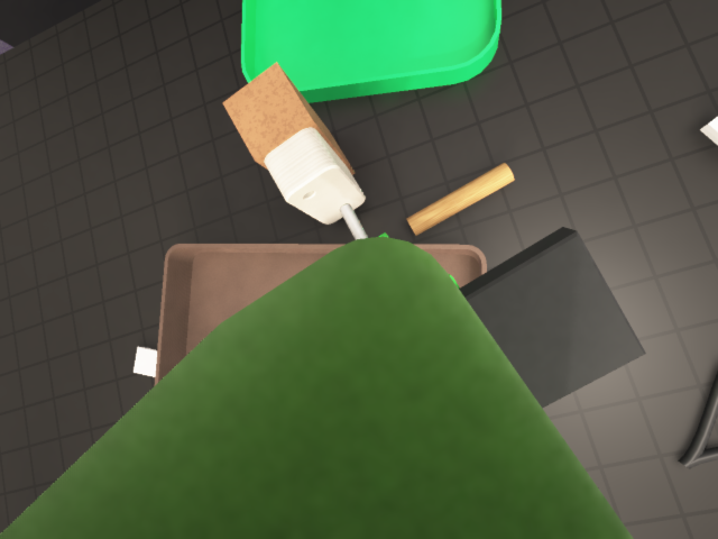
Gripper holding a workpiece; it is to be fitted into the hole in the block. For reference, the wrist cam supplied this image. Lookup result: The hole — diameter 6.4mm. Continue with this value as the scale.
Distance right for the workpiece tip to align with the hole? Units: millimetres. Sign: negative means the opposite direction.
-12.0
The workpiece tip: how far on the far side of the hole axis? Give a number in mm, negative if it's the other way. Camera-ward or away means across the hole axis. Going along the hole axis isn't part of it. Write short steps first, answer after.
Tip at [344, 205], hole at [309, 195]
Gap along the axis ≈ 16.3 mm
Pushed straight in, it lands at [327, 177]
Its miss has a component of 6.0 px toward the camera
Scale that way ≈ 0.85 px/mm
Offset = 6.0 / 0.85 = 7.1 mm
=> -7.1
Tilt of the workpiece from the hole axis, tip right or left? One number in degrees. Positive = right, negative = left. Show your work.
Tip at [344, 205]
10 mm back along its center line: [353, 223]
If it were straight, that would be at [354, 223]
The difference has a component of 1.0 px left
At about 2.14 px/mm, that's 1.0 / 2.14 = 0.5 mm
Its back end leans asin(0.5 / 10) = 3° that way, so its tip points right
=> +3
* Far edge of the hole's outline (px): [310, 197]
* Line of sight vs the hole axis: 67 degrees
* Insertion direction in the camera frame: [-0.50, -0.84, 0.21]
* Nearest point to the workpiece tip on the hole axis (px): [325, 222]
